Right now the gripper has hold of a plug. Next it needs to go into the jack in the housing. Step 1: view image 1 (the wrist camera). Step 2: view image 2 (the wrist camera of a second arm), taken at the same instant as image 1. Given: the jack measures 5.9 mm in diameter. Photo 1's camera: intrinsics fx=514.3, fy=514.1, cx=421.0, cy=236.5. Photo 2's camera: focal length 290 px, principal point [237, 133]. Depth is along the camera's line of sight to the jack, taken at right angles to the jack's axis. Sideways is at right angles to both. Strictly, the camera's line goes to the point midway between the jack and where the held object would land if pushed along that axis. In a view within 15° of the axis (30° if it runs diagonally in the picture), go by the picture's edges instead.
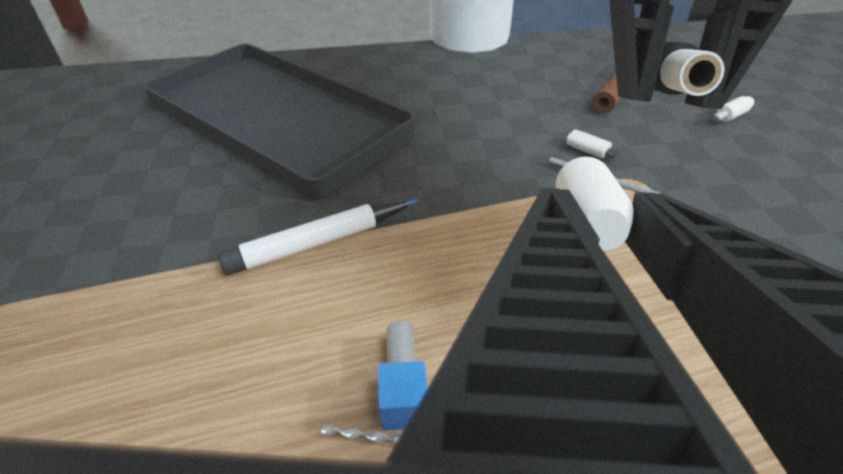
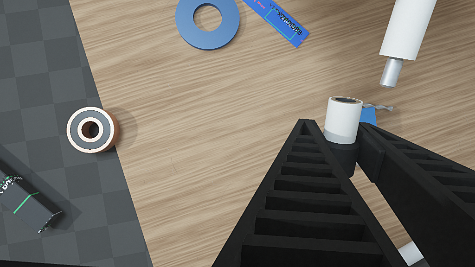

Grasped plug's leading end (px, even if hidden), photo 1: [577, 171]
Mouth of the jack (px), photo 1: [701, 73]
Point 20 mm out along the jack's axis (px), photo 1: [749, 82]
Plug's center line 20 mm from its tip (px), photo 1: [588, 195]
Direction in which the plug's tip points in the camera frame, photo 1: [0.16, -0.37, 0.92]
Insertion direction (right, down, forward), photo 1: [0.05, -0.38, 0.92]
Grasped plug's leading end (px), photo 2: [386, 87]
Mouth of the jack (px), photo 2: [345, 100]
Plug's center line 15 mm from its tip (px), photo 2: [400, 45]
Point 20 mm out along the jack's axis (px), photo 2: [358, 28]
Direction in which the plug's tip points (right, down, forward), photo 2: [-0.16, 0.93, 0.34]
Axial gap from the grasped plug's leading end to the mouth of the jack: 0 mm
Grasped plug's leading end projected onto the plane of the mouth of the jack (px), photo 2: [386, 88]
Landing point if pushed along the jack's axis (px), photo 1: [577, 171]
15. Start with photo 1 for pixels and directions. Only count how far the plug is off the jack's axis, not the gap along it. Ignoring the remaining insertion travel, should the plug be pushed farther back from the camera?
Yes.
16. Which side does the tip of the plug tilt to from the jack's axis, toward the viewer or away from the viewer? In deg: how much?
6 deg away
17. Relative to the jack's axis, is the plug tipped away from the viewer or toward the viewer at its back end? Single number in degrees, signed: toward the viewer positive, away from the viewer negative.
6
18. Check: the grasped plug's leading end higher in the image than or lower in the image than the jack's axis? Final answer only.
Lower
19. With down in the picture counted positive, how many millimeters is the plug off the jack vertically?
32 mm
